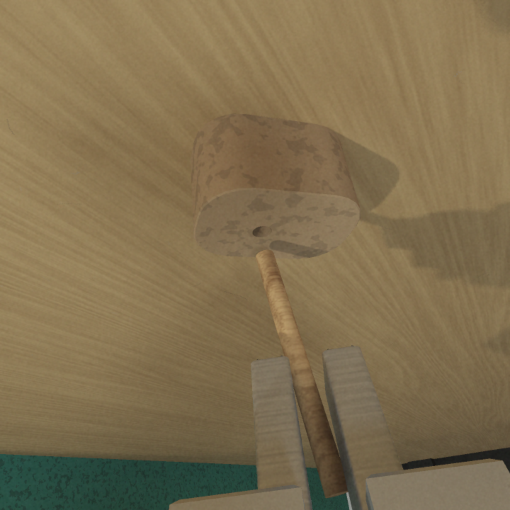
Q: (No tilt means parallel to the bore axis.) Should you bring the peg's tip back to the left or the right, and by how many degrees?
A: The right, 7°

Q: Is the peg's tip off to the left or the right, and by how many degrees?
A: The left, 7°

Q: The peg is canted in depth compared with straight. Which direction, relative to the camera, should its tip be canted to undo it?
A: Toward the camera

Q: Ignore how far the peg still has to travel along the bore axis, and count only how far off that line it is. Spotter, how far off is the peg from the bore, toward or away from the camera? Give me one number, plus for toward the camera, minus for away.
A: -3.8 mm
